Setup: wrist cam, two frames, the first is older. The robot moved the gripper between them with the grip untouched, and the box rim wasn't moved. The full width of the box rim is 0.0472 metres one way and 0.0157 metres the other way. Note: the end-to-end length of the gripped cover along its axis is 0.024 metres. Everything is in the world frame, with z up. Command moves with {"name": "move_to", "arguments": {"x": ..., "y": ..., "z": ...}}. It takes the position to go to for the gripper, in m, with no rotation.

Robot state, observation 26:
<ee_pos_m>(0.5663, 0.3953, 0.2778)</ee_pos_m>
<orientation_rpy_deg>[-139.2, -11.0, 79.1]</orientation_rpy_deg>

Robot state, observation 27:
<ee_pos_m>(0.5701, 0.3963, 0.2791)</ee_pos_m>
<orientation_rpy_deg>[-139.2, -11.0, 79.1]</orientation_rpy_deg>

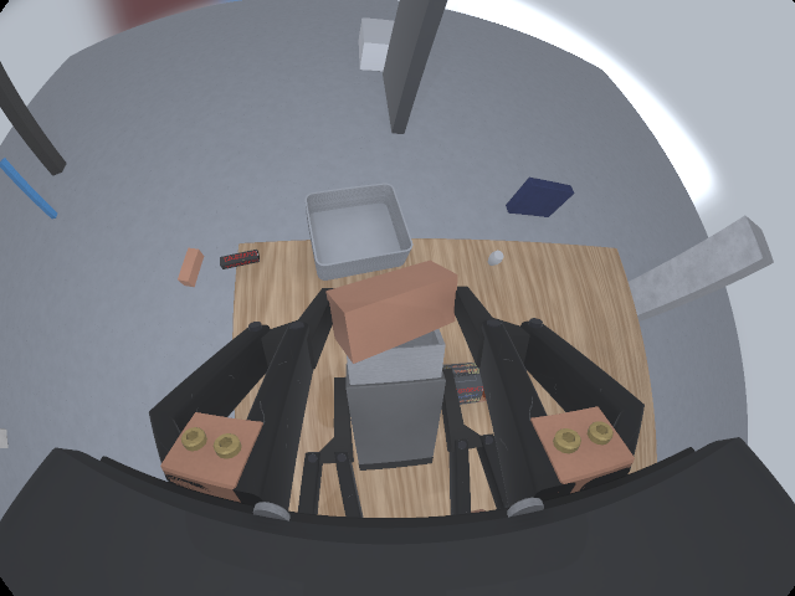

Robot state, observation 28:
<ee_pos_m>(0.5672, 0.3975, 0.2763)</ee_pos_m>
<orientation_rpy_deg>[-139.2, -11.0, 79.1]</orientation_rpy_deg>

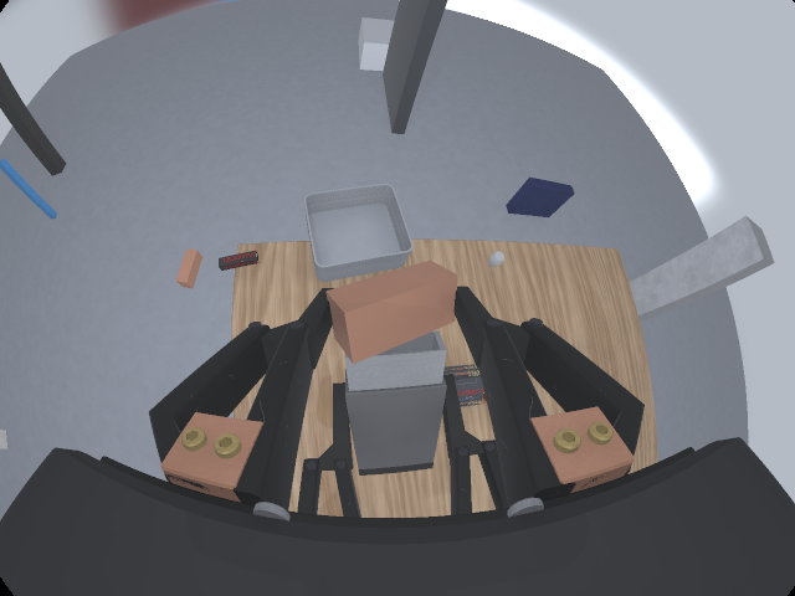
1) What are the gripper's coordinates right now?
(0.5672, 0.3975, 0.2763)
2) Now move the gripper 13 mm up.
{"name": "move_to", "arguments": {"x": 0.5672, "y": 0.3975, "z": 0.2893}}
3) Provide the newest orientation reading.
[-139.2, -11.0, 79.1]
